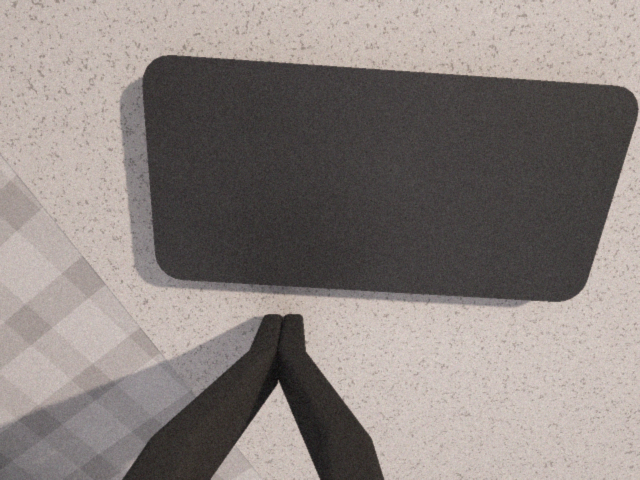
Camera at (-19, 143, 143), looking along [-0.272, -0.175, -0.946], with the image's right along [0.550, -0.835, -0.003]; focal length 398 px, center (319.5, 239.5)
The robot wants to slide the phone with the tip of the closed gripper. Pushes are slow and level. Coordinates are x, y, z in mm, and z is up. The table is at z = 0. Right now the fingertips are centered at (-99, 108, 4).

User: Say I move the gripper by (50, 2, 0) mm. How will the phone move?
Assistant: It slides along with almost no turn.
